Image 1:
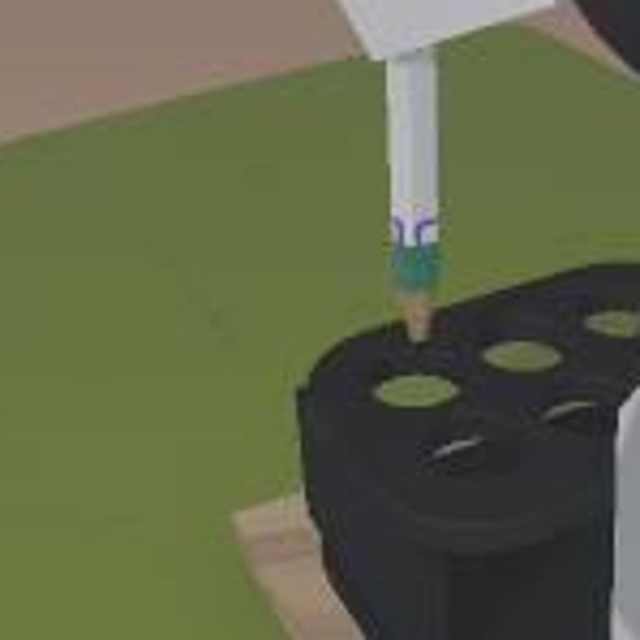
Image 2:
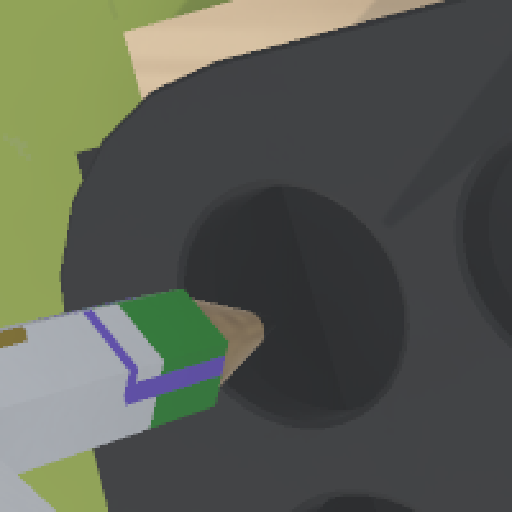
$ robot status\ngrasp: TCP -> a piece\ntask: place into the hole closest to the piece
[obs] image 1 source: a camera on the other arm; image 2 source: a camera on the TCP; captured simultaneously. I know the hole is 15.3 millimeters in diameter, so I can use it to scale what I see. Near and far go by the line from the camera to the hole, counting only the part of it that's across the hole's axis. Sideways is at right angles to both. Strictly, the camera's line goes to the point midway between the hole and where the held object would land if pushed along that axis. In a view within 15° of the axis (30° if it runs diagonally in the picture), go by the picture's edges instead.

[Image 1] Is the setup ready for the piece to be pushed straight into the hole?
Yes. It's lined up and straight, so slide it straight in.
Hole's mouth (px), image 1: (415,376)
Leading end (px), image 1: (419,356)
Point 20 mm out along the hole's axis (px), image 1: (411,267)
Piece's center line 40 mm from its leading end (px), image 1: (412,120)
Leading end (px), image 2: (269,322)
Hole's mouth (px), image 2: (287,302)
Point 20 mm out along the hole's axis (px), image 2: (143,341)
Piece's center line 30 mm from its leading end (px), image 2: (25,392)
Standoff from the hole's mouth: 4 mm
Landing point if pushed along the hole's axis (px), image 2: (297,314)
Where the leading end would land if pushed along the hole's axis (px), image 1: (420,378)
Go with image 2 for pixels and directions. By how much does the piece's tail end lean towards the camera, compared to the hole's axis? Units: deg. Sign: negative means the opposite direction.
0
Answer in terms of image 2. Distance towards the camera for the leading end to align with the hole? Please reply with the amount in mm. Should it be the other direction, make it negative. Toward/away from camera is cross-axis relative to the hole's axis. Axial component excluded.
0
